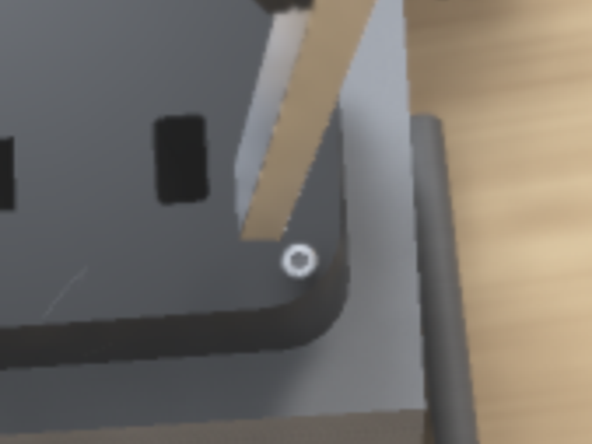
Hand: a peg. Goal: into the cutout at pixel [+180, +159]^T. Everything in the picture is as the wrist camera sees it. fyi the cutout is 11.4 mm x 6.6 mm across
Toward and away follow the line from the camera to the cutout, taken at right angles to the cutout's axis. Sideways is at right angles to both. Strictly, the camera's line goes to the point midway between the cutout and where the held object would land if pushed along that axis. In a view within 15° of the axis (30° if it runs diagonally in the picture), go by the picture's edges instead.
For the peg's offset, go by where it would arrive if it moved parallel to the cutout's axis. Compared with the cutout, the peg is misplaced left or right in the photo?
Right

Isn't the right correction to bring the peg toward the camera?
No

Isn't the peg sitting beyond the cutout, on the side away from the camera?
No

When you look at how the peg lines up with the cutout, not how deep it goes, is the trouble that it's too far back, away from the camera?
No

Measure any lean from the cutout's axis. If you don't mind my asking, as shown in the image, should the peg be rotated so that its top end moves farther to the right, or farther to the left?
Its top end should move 18° farther to the left.
